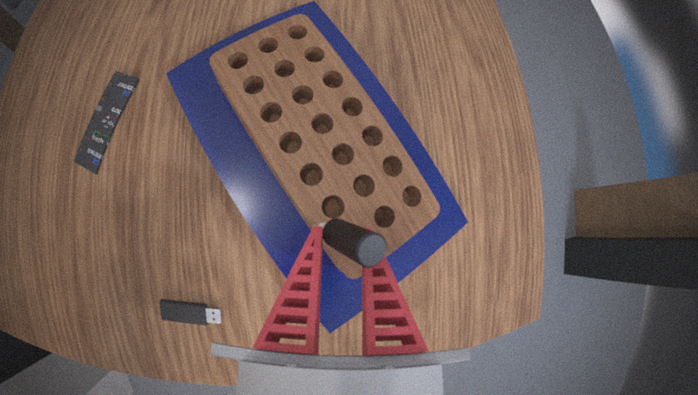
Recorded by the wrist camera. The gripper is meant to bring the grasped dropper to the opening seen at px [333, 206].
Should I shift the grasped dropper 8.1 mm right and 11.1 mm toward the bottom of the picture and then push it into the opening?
No. That move goes the wrong way. Tilt the grasped dropper's back end 16° left and 10° toward the top of the picture, pivoting on its tip. Shift the grasped dropper 8.1 mm right and 11.1 mm toward the top of the picture. Then push it straight in.
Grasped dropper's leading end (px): (320, 225)
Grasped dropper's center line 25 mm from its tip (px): (339, 234)
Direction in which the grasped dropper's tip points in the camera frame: [-0.47, -0.10, 0.88]
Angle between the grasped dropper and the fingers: 53°
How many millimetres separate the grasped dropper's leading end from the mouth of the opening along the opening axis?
Unclear when looking along the axis: roughly 0 to 5 mm. A look from the side would settle it.
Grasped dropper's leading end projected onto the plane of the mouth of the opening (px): (320, 224)
